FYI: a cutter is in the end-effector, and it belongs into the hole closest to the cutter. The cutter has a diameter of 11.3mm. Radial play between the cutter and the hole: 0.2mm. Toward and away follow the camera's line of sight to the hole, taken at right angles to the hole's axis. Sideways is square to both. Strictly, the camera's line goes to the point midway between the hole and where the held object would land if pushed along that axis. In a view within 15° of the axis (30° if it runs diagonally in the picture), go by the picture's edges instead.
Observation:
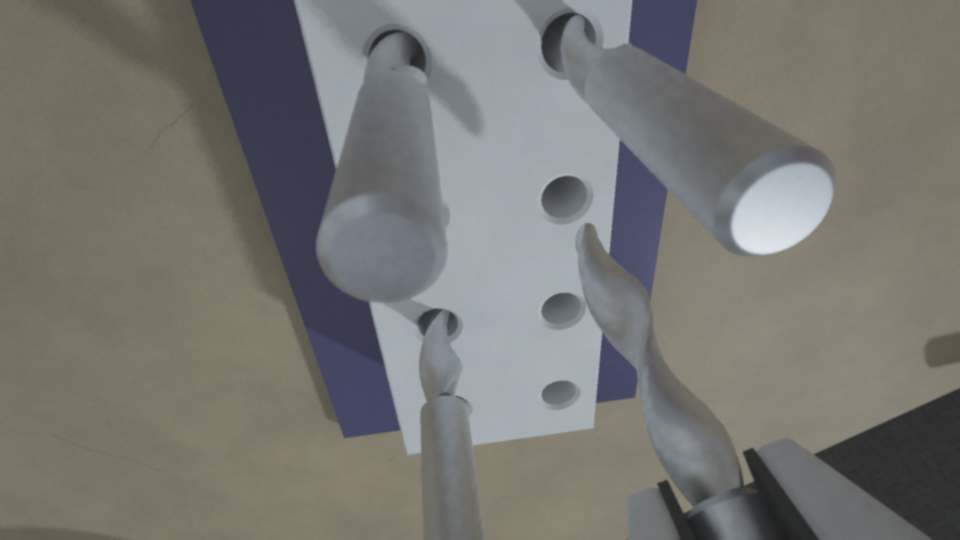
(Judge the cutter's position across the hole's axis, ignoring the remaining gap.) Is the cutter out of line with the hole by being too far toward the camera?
Yes

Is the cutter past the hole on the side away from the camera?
No

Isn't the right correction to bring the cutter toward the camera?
No

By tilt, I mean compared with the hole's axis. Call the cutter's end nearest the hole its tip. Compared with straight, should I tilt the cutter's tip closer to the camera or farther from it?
Farther from the camera.
